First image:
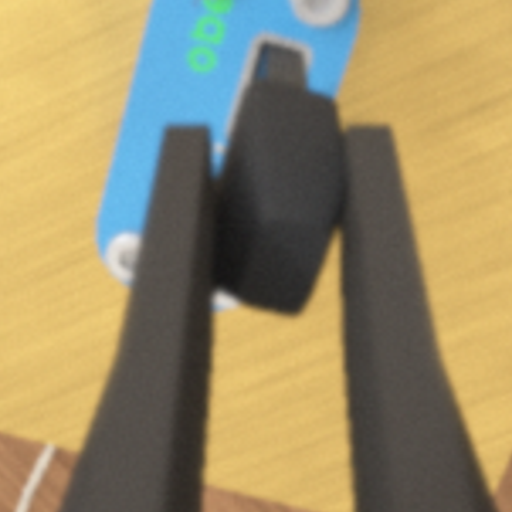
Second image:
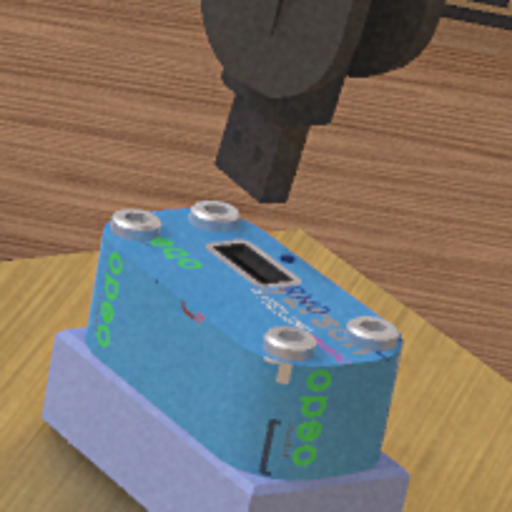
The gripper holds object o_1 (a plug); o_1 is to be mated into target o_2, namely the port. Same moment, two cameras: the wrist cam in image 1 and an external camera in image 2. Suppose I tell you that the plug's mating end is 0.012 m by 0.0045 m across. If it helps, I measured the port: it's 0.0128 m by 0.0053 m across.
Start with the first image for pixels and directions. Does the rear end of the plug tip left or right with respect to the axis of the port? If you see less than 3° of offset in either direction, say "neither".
right
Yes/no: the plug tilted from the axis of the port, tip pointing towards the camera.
yes
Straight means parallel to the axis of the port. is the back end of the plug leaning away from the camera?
yes
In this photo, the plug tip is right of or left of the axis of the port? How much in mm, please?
right, 0.2 mm
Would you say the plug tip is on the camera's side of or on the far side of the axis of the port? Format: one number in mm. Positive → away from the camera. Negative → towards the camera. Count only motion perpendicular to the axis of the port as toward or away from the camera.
-3.4
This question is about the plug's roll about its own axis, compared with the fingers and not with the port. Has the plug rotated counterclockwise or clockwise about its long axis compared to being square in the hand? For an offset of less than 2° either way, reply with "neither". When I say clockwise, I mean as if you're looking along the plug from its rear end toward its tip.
clockwise
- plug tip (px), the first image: (269, 99)
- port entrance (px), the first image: (268, 96)
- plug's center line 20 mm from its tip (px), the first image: (276, 188)
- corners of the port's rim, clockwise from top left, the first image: (261, 39), (305, 52), (274, 150), (232, 138)
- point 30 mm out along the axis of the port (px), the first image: (257, 203)
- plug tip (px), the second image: (249, 184)
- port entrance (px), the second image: (252, 263)
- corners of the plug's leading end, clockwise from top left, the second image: (212, 164), (240, 164), (287, 204), (259, 204)
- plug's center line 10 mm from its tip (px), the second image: (270, 116)
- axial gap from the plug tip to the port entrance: 10.2 mm
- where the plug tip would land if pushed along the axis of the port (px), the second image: (236, 254)
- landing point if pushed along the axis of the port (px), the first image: (272, 69)
